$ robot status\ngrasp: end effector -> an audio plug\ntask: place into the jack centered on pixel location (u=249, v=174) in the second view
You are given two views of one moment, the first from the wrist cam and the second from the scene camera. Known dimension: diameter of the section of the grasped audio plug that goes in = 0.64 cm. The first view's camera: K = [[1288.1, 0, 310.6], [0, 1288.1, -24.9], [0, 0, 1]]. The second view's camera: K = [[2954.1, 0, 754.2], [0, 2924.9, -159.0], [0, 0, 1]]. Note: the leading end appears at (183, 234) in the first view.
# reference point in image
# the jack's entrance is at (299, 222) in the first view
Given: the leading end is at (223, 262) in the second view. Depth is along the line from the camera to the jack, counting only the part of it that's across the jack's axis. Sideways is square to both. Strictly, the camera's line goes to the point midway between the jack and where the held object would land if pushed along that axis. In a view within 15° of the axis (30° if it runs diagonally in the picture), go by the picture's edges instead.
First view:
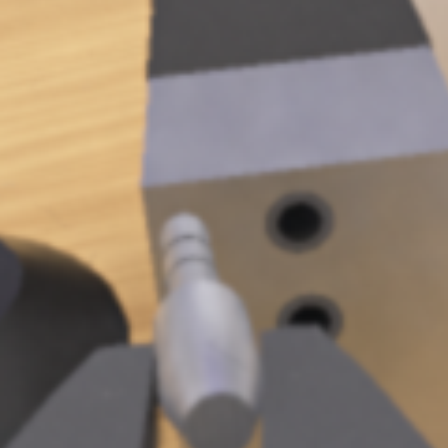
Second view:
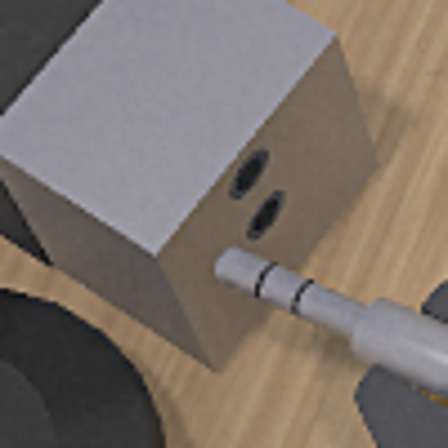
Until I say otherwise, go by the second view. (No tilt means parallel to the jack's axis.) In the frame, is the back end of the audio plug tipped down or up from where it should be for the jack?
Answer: up

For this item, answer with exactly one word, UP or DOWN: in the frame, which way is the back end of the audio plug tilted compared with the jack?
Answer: UP

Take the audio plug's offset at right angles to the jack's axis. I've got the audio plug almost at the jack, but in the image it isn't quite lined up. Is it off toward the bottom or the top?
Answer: bottom

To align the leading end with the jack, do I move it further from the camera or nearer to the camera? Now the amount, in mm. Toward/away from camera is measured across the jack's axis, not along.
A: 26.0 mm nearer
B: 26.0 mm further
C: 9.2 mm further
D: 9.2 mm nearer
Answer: C
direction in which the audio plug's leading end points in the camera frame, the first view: [-0.16, -0.15, 0.97]
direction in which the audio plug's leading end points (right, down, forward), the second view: [-0.87, -0.30, 0.40]
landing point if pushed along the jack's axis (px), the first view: (183, 203)
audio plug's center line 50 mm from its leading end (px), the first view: (216, 409)
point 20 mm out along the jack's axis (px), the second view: (343, 233)
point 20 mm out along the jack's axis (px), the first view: (311, 300)
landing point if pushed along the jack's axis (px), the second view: (181, 235)

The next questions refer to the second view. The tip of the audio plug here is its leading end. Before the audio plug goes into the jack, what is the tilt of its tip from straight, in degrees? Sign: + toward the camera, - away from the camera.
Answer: -8.5°
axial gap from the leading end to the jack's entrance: 8.7 mm
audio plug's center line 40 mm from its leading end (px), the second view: (423, 351)
